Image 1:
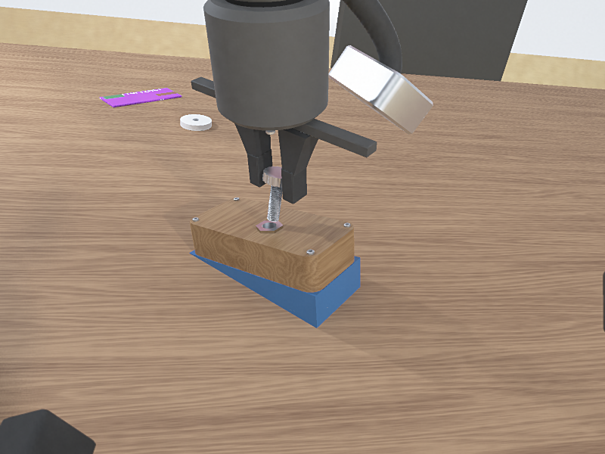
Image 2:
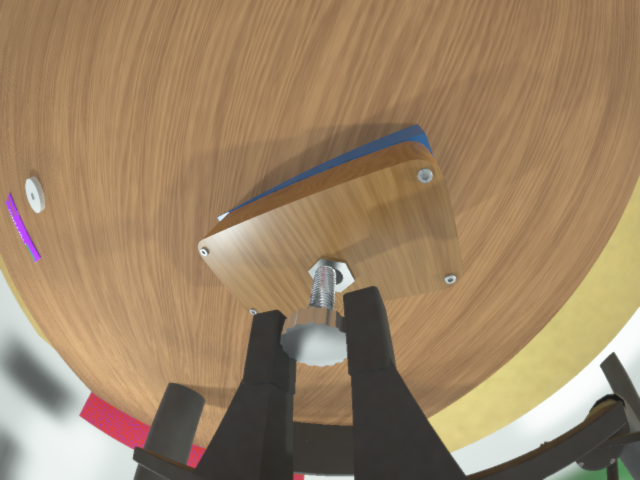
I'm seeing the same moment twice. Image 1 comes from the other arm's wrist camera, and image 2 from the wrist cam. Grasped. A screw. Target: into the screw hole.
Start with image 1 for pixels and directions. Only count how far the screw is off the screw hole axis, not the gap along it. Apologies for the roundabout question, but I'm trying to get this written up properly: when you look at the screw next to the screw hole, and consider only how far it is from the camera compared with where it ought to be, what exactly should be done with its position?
Move it closer to the camera
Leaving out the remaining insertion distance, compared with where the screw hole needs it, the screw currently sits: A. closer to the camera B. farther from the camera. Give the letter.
B
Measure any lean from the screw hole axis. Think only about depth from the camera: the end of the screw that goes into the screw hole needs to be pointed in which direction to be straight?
Toward the camera
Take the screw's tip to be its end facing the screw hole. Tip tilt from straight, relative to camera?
5° away from the camera.
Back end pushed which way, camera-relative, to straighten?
Away from the camera.
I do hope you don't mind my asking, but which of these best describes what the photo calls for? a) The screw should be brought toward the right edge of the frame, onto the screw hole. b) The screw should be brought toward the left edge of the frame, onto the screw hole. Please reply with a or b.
b
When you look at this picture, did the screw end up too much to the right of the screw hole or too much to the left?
right
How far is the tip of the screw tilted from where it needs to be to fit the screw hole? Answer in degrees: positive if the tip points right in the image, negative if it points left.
-11°
